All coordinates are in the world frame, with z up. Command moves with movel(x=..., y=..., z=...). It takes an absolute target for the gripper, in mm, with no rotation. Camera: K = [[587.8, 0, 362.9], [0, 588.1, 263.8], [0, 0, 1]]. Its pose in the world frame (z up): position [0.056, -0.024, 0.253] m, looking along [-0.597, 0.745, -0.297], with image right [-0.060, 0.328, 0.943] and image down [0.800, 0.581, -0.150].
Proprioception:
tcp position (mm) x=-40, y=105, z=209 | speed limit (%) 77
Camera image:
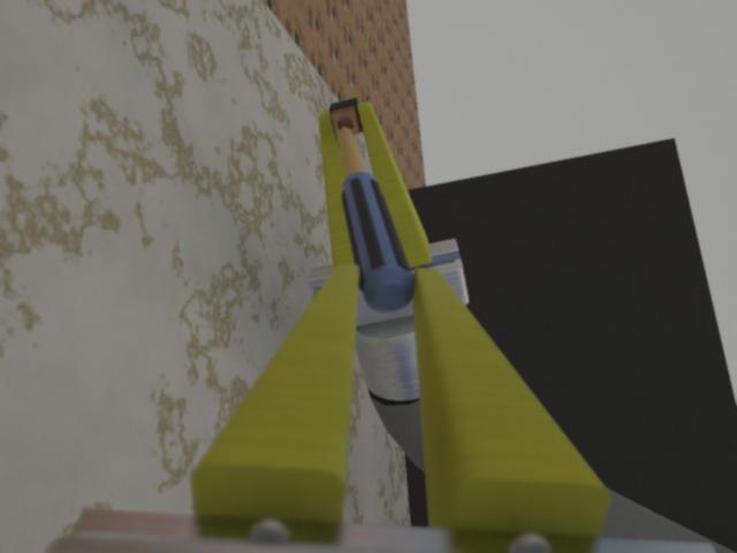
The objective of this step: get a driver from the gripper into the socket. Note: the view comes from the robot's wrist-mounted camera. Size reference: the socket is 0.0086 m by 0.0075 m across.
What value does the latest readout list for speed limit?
77%
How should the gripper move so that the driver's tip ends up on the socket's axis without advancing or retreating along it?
movel(x=-41, y=103, z=209)
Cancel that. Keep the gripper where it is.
movel(x=-40, y=105, z=209)
